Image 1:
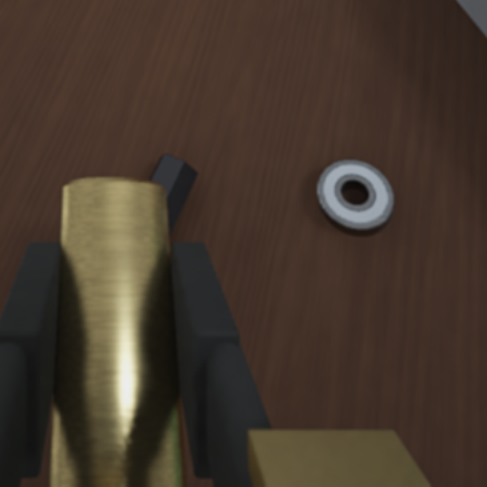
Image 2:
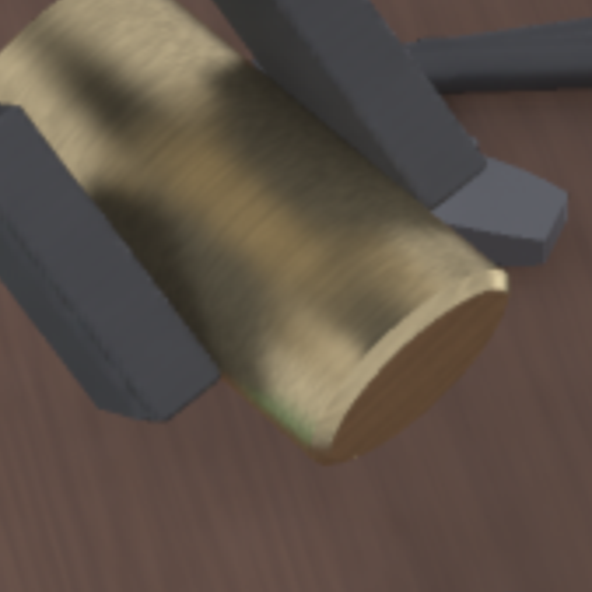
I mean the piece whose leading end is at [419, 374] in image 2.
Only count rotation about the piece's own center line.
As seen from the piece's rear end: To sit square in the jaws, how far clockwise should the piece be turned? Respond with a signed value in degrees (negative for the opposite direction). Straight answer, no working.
-6
